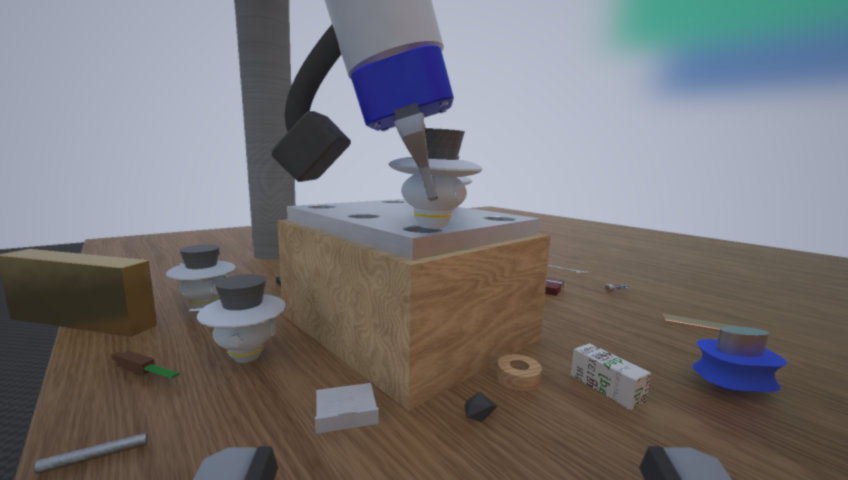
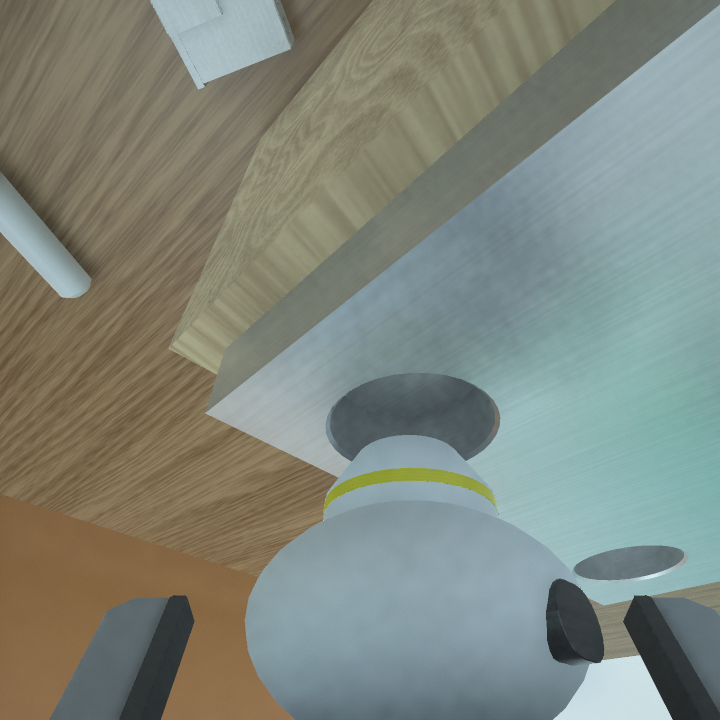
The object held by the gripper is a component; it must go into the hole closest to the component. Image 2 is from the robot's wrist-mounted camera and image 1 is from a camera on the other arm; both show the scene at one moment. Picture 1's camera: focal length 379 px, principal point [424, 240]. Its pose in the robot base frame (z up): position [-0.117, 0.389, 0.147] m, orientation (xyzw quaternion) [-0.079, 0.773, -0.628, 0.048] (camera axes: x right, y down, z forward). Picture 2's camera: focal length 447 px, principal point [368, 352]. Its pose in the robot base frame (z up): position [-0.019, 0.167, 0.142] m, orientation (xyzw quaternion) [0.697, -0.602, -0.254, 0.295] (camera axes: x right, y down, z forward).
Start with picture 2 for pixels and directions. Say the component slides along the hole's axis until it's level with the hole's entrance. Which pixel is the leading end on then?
[406, 451]
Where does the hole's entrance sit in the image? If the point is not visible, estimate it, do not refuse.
[412, 430]
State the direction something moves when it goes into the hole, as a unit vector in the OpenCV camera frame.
[0.00, -0.72, 0.70]
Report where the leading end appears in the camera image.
[407, 462]
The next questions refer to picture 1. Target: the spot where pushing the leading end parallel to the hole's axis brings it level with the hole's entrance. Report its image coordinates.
[431, 229]
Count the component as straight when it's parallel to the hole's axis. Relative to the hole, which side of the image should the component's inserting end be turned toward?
Right
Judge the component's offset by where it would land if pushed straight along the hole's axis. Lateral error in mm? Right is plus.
5.8 mm
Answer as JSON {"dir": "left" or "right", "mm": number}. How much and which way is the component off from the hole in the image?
{"dir": "right", "mm": 5.8}
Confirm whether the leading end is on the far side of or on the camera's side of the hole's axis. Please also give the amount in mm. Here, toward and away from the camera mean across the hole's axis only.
0.6 mm to the camera's side
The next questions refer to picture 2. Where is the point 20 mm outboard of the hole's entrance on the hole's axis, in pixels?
[423, 569]
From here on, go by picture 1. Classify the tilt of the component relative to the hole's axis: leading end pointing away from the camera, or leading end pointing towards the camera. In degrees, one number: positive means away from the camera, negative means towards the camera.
1
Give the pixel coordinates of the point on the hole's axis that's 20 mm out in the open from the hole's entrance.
[423, 197]
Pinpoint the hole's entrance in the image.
[422, 229]
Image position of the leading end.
[431, 226]
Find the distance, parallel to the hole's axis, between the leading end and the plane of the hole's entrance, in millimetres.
2.1 mm
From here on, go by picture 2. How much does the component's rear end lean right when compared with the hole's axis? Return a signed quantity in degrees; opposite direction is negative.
-1
